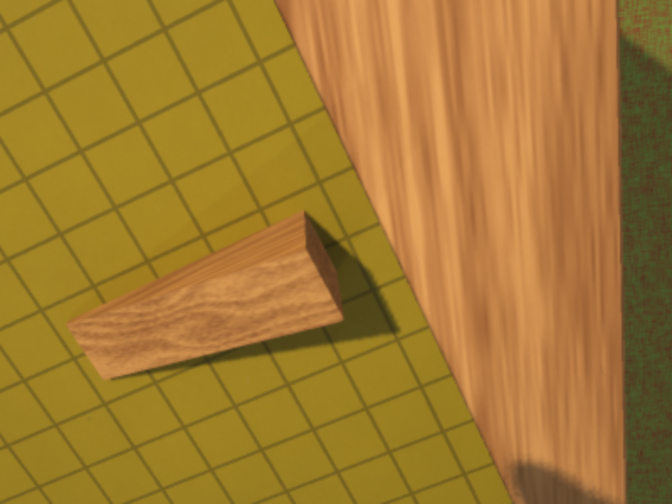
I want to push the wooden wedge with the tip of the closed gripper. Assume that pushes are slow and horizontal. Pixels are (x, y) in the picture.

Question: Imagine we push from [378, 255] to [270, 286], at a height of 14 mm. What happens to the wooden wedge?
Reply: It slides along with almost no turn.

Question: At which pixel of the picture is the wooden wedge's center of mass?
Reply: [230, 296]

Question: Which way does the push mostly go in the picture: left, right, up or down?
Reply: left
